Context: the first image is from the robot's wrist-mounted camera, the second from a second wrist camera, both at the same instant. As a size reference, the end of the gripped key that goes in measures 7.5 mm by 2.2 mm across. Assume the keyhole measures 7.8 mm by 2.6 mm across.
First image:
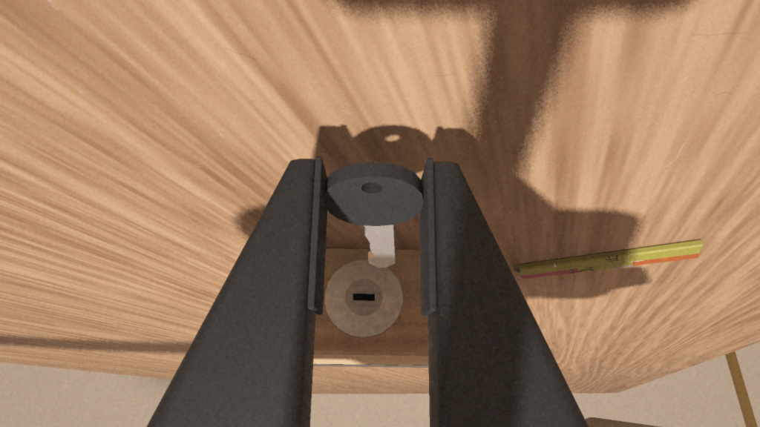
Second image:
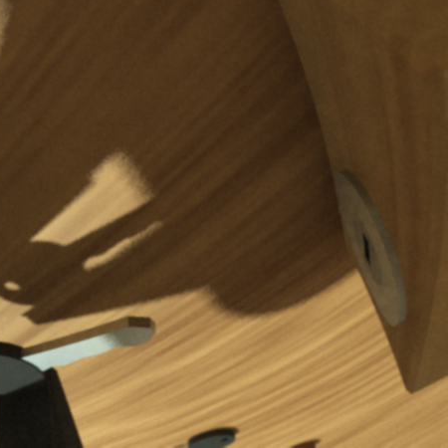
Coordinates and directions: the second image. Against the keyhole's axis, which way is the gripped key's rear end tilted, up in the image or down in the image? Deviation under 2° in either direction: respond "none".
none
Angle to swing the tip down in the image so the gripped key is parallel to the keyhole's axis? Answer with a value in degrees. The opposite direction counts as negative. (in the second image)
-1
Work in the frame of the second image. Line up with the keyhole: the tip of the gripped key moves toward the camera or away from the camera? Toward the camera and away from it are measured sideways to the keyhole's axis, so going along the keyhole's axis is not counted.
Away
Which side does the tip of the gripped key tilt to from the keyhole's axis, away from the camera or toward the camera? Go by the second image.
Toward
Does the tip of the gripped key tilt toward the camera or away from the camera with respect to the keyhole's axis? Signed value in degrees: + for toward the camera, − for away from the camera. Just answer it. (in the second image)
5
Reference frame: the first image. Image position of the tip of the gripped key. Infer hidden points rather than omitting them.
(381, 263)
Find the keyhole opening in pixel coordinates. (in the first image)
(363, 297)
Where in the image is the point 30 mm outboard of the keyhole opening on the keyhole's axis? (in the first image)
(362, 272)
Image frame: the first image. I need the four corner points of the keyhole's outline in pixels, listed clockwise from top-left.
(353, 293), (374, 293), (374, 300), (352, 300)
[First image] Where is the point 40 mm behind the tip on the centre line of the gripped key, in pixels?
(372, 187)
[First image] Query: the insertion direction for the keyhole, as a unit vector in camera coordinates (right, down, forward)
[-0.02, 0.40, 0.92]
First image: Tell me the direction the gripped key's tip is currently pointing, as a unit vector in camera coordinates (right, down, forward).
[0.05, 0.46, 0.89]
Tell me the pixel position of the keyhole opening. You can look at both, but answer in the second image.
(366, 249)
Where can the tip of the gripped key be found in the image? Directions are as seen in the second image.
(152, 325)
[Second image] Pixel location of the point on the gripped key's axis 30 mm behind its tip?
(20, 363)
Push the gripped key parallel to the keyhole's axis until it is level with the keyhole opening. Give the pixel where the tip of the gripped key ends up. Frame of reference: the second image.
(366, 232)
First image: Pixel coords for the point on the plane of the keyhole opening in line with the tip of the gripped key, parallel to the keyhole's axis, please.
(379, 298)
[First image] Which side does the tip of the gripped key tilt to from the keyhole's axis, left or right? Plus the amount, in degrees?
Right, 4°
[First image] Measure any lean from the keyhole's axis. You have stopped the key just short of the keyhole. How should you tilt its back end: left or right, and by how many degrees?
Right, 4°
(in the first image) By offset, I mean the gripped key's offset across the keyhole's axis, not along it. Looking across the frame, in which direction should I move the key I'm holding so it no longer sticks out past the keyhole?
To the left.
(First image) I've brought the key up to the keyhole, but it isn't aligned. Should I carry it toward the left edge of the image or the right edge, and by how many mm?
The left edge, 5.5 mm
